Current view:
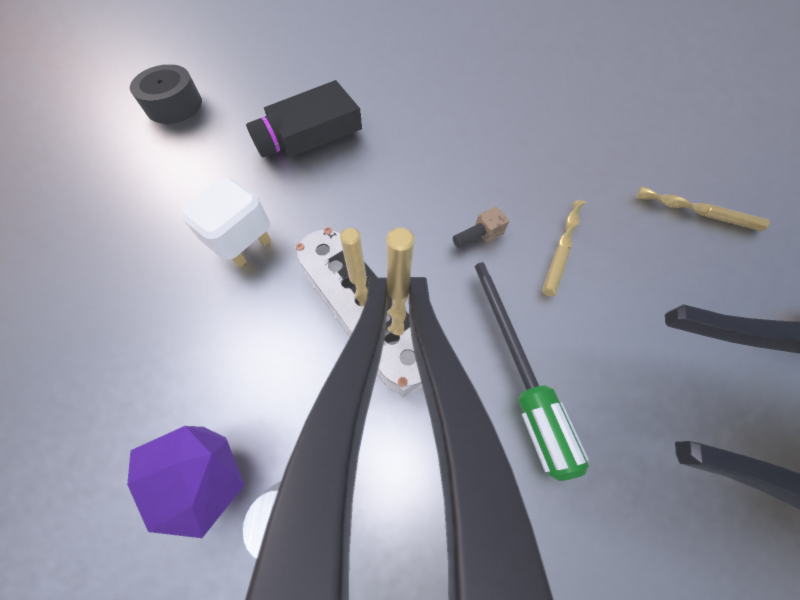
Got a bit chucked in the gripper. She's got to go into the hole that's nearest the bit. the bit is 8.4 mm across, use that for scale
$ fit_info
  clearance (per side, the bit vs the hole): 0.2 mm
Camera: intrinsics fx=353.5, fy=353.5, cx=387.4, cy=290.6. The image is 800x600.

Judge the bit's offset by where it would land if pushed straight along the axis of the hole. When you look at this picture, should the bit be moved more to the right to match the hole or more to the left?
left
